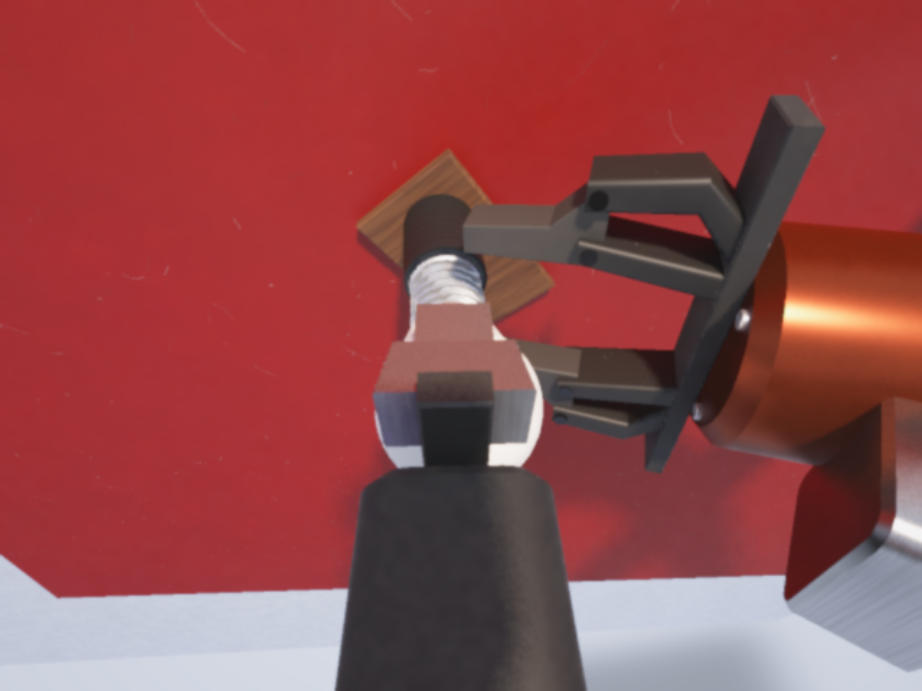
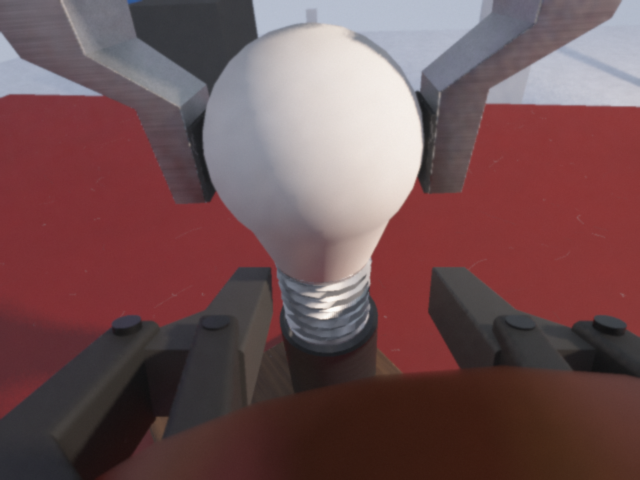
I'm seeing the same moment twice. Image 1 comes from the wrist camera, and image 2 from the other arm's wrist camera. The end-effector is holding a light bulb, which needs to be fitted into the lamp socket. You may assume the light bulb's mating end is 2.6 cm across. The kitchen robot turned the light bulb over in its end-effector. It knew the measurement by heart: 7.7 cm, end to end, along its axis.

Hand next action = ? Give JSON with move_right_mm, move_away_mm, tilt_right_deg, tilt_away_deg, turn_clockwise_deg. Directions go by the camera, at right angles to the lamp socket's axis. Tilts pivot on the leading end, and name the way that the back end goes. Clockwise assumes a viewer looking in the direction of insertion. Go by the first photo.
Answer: {"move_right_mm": 0.3, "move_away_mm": -0.3, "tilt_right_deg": 0, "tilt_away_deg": 0, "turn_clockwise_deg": 0}
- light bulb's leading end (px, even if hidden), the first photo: [445, 283]
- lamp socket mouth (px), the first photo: [445, 281]
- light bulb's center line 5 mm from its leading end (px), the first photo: [446, 291]
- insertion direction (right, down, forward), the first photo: [-0.09, -0.72, 0.69]
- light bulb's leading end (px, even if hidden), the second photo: [327, 312]
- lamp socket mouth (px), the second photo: [328, 314]
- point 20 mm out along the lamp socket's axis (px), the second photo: [324, 265]
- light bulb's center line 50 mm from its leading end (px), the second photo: [315, 164]
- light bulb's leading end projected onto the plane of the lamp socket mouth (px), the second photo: [327, 313]
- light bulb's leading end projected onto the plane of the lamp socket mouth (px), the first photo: [445, 282]
